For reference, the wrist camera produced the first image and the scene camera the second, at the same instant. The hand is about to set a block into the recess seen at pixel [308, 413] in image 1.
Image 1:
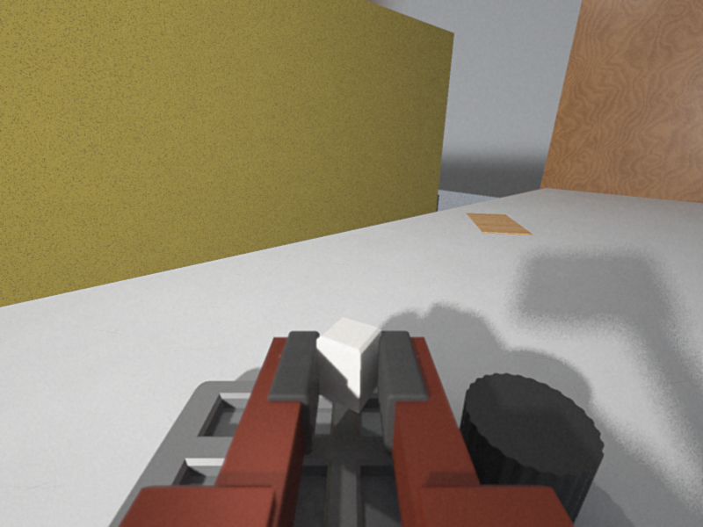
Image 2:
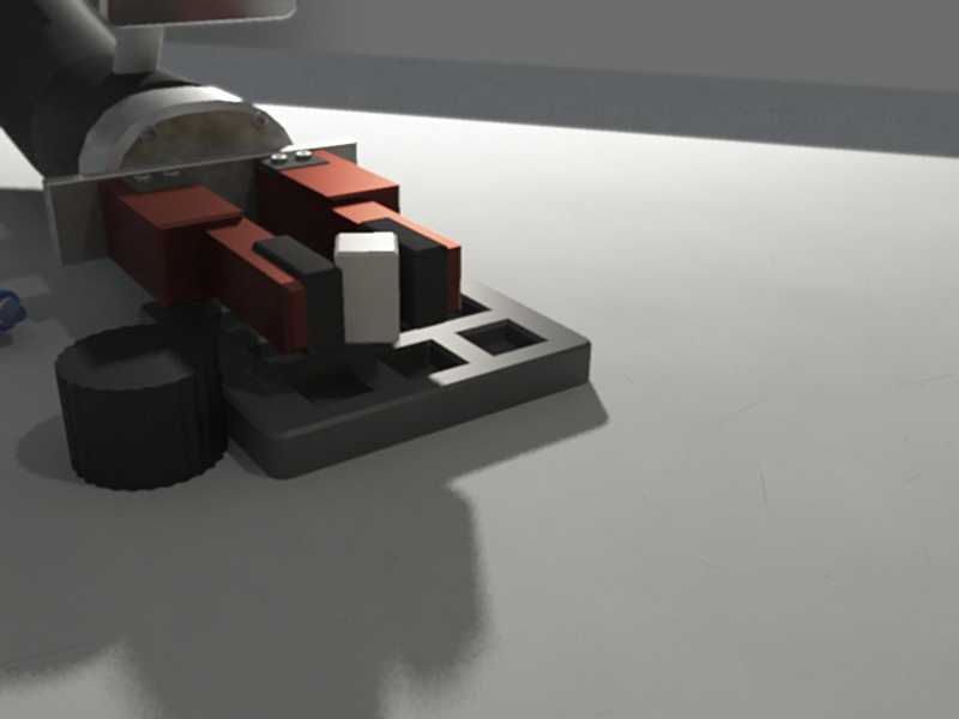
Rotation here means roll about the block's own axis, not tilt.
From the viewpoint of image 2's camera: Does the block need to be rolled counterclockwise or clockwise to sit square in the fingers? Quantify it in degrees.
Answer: 29.6 deg counterclockwise
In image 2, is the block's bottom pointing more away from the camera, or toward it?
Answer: away
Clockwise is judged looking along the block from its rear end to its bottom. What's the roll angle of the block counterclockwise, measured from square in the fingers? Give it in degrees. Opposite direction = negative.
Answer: -29.6
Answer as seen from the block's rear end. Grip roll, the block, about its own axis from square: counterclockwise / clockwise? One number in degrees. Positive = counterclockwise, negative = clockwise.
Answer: -29.6
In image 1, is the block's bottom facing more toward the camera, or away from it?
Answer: away
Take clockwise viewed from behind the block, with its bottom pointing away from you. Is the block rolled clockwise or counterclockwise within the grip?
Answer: clockwise
